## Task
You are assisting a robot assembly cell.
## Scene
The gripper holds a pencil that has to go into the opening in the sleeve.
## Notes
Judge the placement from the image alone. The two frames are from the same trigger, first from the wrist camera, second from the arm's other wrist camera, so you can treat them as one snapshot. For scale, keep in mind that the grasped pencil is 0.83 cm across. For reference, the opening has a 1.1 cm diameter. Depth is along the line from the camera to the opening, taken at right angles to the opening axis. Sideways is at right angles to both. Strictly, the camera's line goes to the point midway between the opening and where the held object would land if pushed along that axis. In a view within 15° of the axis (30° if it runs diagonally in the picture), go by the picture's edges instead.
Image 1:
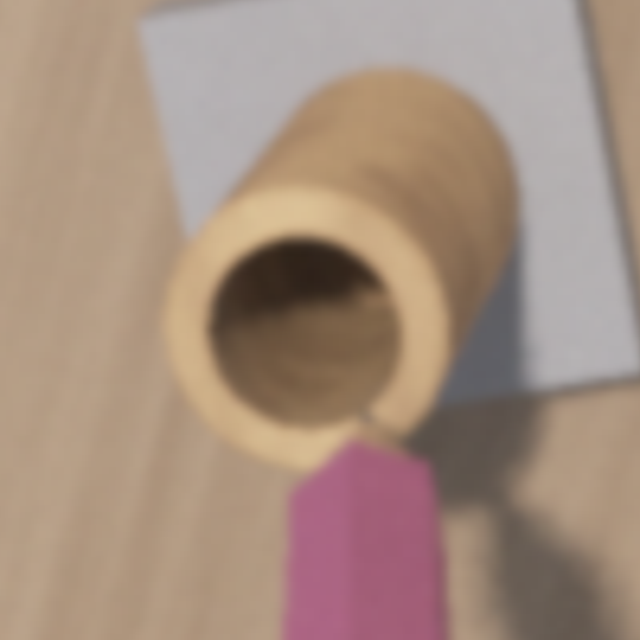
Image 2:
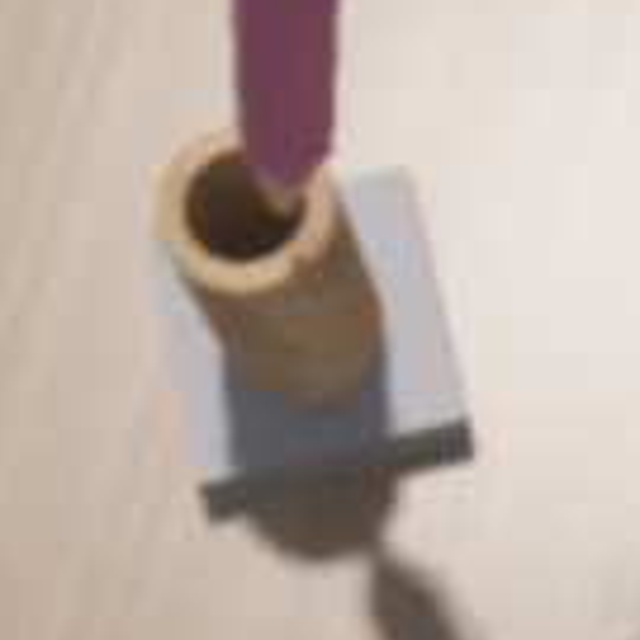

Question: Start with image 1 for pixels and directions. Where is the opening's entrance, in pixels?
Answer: (304, 333)
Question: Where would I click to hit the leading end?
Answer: (367, 420)
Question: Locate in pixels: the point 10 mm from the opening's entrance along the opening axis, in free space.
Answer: (272, 382)
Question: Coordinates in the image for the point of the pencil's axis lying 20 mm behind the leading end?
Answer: (367, 530)
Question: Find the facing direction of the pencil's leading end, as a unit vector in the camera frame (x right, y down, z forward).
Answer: [-0.02, -0.44, 0.90]
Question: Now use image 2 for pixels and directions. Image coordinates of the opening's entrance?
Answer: (244, 205)
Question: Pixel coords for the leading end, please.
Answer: (284, 217)
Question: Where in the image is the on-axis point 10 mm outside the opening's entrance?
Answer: (224, 163)
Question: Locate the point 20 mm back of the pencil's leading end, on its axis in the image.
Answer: (284, 127)
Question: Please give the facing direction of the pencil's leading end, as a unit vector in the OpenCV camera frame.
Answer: [0.00, 0.31, 0.95]
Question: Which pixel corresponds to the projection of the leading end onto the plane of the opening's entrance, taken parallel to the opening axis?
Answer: (293, 238)
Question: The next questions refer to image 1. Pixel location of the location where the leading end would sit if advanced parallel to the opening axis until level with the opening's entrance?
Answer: (381, 395)
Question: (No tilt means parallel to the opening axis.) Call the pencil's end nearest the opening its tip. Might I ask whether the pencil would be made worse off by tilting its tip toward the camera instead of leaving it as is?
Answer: No
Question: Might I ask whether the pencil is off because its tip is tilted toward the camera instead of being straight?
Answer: No
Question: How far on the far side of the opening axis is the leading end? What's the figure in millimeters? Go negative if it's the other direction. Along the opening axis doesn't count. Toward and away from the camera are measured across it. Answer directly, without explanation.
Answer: 0.6
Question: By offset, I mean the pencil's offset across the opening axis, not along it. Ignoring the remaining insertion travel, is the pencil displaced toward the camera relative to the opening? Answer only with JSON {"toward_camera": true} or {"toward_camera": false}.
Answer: {"toward_camera": false}
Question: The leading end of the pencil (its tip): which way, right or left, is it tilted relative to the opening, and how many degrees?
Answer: Left, 7.6°
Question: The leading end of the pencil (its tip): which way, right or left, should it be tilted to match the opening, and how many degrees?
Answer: Right, 7.6°
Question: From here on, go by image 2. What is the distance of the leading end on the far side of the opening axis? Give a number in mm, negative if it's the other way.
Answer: -4.7
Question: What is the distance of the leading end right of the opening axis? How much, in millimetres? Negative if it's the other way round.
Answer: 2.6
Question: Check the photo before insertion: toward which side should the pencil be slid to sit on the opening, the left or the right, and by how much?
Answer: The left, 2.6 mm
